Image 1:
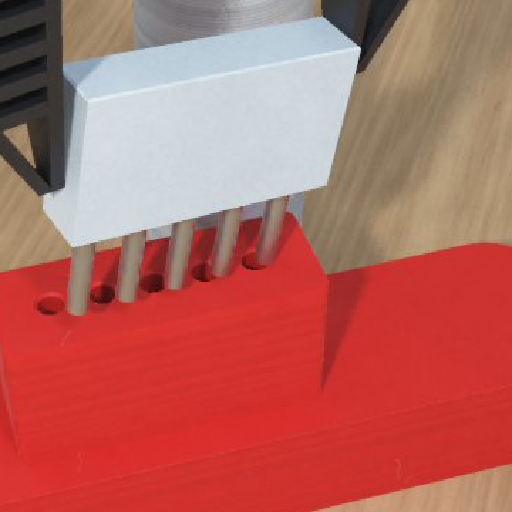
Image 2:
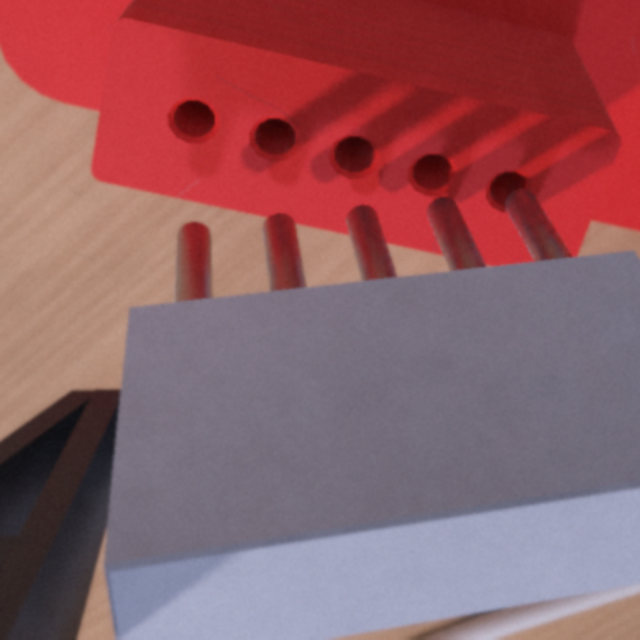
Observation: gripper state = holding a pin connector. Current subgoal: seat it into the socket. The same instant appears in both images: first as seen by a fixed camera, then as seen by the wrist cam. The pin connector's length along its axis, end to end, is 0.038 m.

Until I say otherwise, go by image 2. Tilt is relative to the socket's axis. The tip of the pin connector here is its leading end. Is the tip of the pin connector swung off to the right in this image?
No.

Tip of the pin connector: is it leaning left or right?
Left.

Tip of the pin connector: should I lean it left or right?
Right.

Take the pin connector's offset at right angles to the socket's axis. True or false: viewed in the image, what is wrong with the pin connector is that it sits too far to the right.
True

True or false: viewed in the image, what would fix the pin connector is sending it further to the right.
False

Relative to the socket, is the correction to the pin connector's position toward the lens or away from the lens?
Toward the lens

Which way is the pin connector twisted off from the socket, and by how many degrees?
Counterclockwise, 14°
